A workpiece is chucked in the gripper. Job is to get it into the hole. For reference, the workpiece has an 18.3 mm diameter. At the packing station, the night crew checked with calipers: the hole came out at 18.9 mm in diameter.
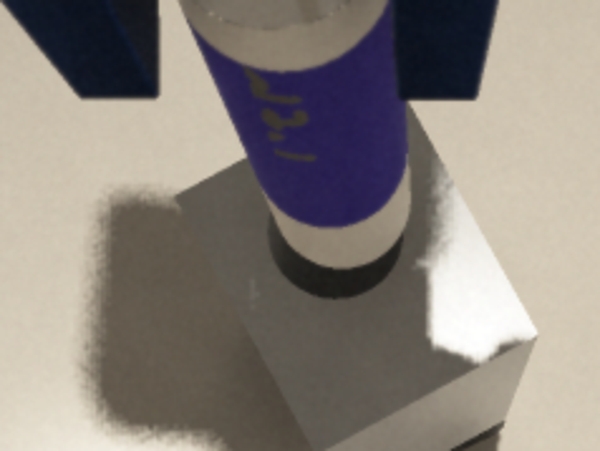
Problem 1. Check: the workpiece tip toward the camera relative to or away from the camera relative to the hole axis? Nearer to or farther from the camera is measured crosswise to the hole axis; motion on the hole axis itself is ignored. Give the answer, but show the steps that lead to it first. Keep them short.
Leading end at [341, 199], hole at [335, 231]
Gap along the axis ≈ 5.2 mm
Pushed straight in, it lands at [345, 218]
Its miss has a component of 10.8 px away from the camera
Scale that way ≈ 7.13 px/mm
Offset = 10.8 / 7.13 = 1.5 mm
Final answer: away

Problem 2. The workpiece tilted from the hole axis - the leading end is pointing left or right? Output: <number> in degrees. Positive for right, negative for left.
1

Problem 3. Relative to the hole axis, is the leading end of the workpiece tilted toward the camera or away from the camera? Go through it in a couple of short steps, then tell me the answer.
If it were straight, the workpiece would be seen about 28° from end-on
It's seen about 24° from end-on
Its rear end leans 28 - 24 = 4° toward the camera, so its leading end points away from the camera
Final answer: away

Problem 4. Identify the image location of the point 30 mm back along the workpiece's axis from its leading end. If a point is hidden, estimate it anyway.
[308, 60]

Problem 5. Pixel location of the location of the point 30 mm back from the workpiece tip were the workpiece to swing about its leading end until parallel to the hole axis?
[309, 38]
